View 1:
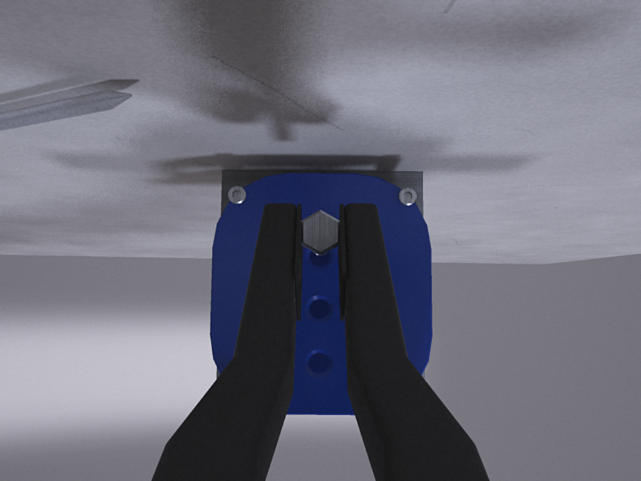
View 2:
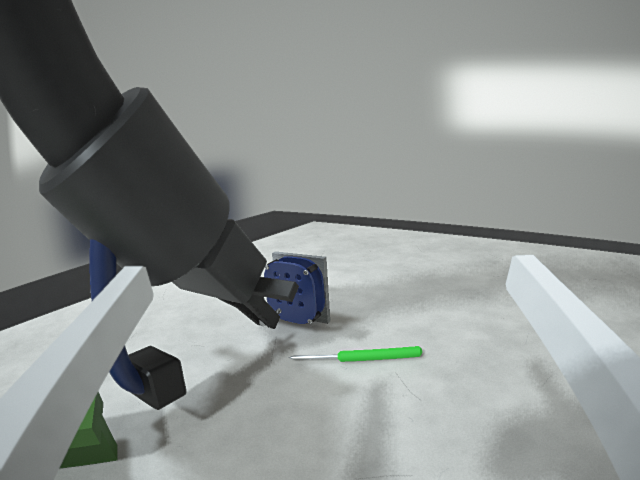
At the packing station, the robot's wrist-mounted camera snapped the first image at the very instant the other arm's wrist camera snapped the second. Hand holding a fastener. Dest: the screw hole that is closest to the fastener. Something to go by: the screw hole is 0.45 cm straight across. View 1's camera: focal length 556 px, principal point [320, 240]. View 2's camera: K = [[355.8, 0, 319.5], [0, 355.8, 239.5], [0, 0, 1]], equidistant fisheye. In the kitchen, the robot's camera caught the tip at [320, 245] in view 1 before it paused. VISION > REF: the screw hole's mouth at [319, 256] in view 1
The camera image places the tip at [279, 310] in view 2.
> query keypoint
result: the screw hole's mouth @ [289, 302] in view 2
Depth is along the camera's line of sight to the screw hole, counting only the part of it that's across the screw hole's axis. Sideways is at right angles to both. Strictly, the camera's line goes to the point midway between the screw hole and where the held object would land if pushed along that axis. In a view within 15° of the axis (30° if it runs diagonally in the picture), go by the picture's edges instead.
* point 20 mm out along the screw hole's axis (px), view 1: [319, 248]
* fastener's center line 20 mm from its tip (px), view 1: [320, 234]
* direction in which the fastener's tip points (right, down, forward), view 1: [0.00, 0.10, 0.99]
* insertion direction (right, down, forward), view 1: [0.00, 0.10, 0.99]
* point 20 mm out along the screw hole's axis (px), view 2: [276, 312]
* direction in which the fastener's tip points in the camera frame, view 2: [0.49, -0.25, 0.84]
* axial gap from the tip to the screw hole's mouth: 15 mm
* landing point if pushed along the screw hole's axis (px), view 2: [289, 303]
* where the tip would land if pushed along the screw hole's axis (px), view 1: [320, 251]
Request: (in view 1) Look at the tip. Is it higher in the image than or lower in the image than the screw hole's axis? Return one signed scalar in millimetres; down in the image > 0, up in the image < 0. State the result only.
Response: -1
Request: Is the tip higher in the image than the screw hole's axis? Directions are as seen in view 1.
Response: yes
